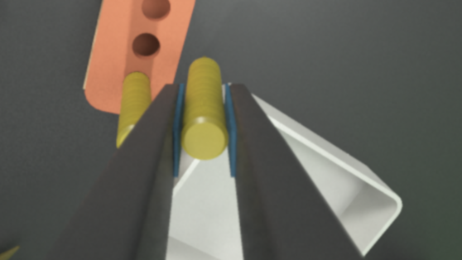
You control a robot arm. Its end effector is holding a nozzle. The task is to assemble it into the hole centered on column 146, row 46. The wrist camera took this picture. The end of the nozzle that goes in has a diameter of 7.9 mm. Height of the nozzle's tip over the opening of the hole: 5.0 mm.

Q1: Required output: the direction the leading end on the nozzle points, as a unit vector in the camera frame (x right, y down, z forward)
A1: [0.00, -0.29, 0.96]
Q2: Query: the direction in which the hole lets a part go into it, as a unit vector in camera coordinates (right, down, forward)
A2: [-0.15, -0.28, 0.95]
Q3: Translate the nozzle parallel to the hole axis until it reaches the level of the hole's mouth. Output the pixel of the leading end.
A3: [202, 54]
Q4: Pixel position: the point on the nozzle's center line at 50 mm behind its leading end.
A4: [204, 99]
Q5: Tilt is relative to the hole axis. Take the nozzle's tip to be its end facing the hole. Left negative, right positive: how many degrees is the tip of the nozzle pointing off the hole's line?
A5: 9°
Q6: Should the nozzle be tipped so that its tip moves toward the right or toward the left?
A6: Its tip should move toward the left.
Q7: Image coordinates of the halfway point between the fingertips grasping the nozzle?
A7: [204, 102]
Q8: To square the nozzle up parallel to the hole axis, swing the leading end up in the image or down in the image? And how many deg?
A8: 0°
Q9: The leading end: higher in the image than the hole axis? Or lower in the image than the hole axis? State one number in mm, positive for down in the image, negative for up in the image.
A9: +4.5
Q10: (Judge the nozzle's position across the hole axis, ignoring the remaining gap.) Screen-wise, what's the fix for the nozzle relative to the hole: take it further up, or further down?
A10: Take it further up on the screen.
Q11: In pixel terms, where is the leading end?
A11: [204, 57]
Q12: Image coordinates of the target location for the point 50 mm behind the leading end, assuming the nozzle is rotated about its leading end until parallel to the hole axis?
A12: [228, 98]
